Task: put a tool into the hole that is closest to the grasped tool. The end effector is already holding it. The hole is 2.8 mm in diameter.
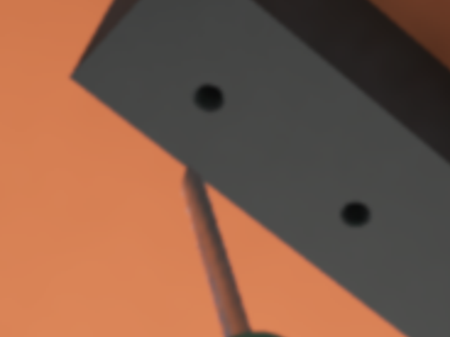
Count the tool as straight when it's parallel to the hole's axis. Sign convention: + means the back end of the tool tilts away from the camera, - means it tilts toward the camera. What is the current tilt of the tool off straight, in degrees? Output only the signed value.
-6.1
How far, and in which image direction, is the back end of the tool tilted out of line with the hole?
15.8° to the right
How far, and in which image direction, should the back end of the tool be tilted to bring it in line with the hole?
15.8° to the left
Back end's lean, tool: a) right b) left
a
